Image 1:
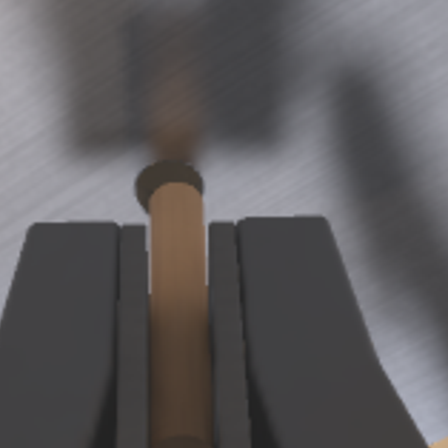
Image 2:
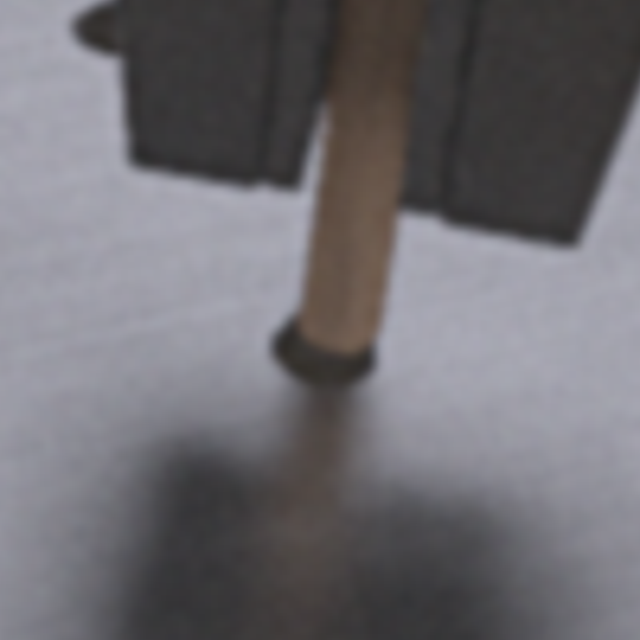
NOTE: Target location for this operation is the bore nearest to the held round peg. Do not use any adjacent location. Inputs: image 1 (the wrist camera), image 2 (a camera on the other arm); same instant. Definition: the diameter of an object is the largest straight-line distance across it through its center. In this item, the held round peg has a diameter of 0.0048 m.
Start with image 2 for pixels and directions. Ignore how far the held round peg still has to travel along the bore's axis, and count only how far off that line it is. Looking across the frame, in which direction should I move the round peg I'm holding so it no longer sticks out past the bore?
To the left.
